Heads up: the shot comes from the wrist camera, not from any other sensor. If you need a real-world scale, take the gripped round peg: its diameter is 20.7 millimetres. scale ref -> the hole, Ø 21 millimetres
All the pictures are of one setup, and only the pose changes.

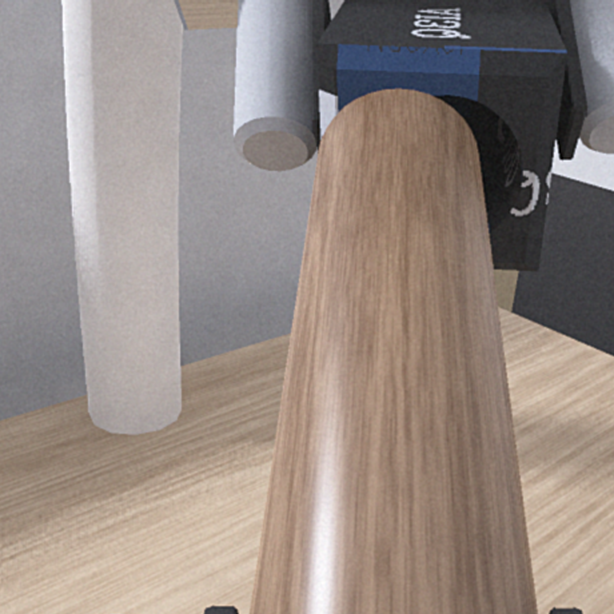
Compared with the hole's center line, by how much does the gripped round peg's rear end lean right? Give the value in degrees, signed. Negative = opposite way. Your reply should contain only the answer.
4
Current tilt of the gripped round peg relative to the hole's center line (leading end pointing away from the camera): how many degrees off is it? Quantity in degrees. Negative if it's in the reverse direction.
-9

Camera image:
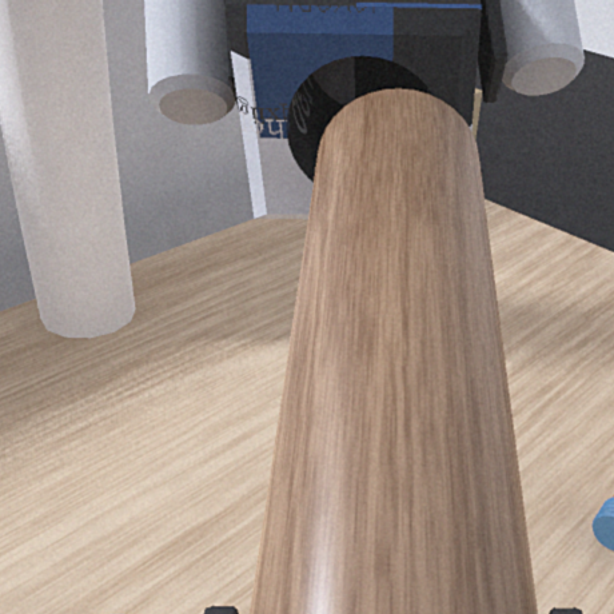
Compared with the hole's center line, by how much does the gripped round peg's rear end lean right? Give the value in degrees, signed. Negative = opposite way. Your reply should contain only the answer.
0
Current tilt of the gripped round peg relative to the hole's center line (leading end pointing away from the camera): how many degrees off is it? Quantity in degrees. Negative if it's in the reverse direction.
0

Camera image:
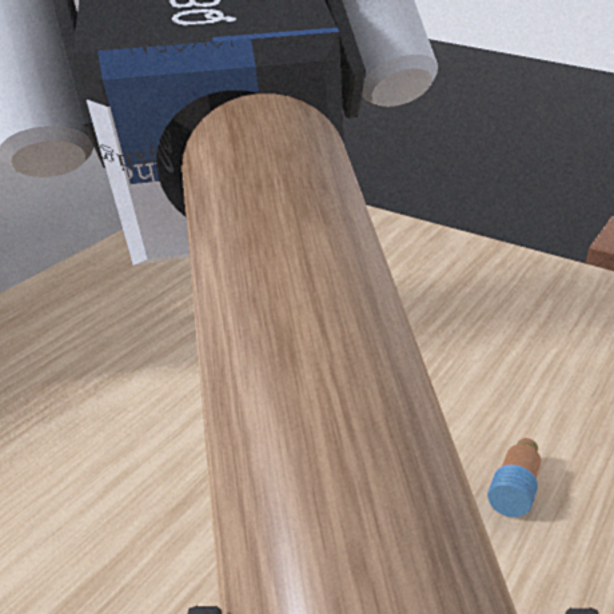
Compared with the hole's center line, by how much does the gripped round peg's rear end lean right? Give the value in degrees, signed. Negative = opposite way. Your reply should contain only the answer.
0
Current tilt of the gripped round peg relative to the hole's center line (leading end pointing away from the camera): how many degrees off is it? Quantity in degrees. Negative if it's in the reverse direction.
0

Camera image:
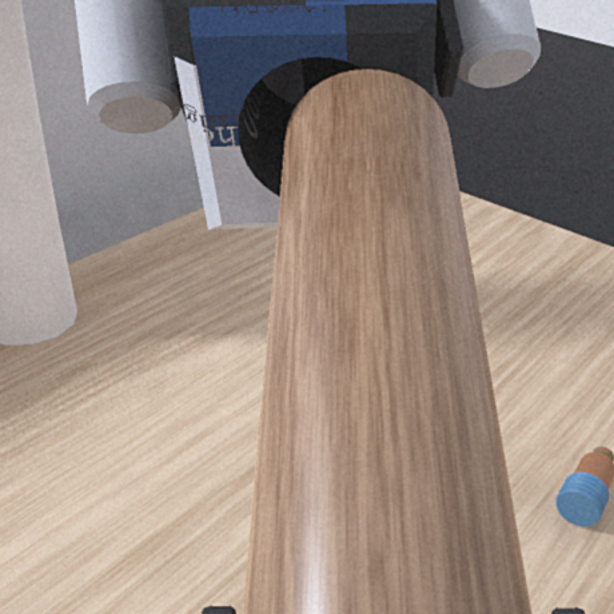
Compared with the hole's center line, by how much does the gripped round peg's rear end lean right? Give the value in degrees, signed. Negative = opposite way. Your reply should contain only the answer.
-2
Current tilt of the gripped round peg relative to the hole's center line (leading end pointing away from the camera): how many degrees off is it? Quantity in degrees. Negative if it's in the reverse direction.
-1

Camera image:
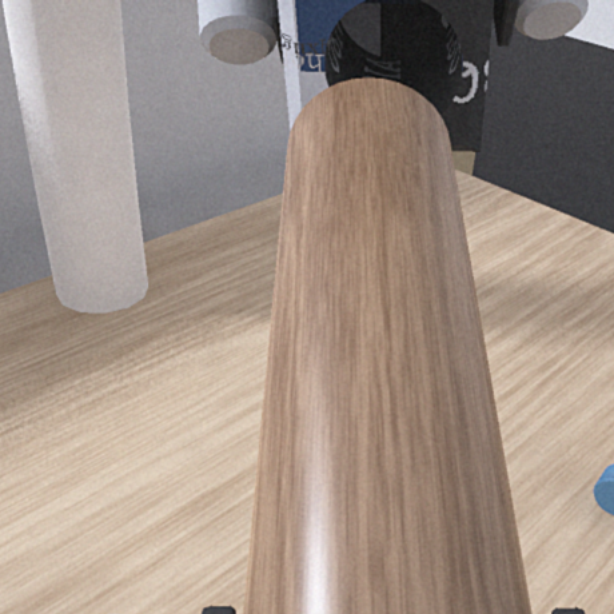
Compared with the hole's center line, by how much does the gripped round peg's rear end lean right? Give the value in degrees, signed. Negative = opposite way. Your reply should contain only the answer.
3
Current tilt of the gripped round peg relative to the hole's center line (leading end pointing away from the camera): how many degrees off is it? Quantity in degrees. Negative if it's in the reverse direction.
-1

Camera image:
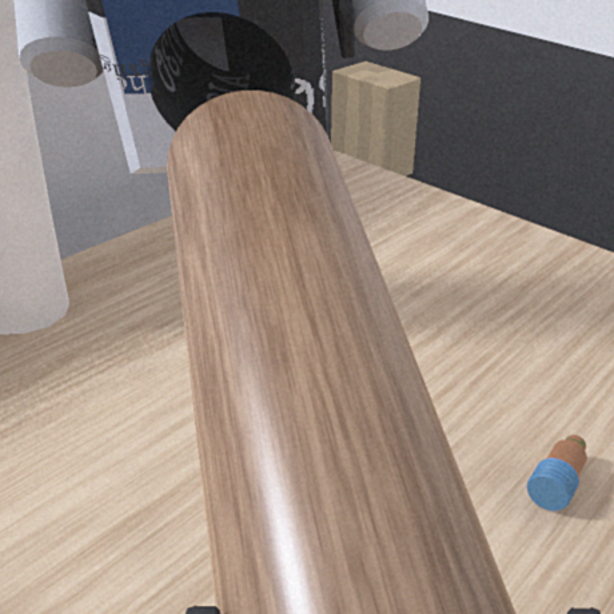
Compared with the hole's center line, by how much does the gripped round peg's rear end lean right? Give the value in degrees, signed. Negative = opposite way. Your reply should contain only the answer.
10

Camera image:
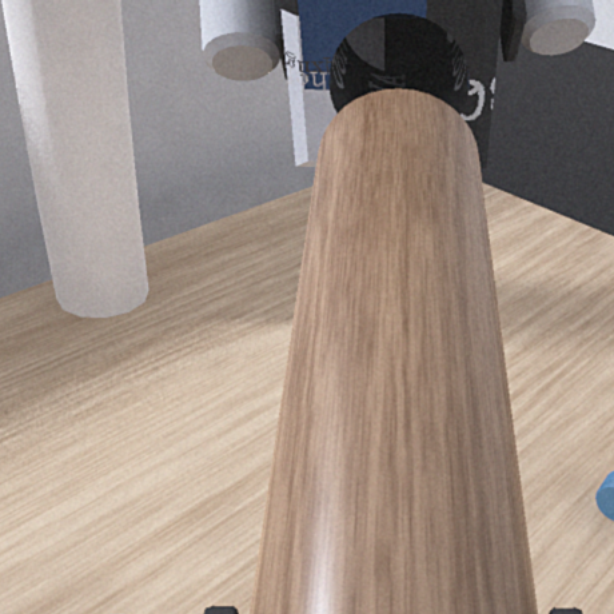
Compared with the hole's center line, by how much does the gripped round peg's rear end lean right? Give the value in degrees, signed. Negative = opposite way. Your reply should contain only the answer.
0
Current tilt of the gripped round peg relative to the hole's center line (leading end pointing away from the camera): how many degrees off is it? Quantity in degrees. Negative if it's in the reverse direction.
0
